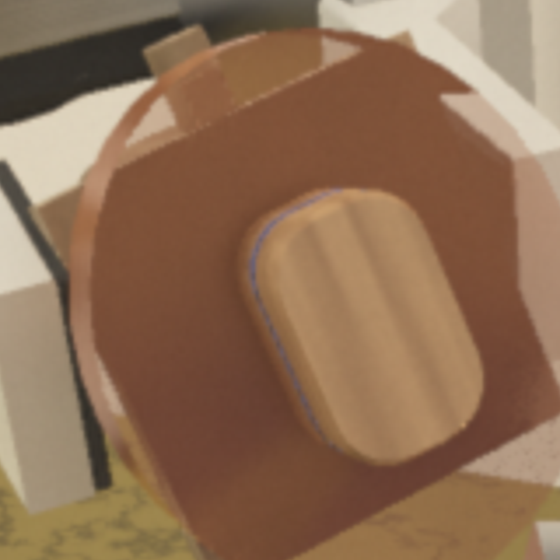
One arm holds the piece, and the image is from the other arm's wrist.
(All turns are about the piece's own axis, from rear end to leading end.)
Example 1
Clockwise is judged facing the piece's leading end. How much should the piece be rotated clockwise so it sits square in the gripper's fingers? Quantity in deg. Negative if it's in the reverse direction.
11
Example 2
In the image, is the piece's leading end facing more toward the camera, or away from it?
toward
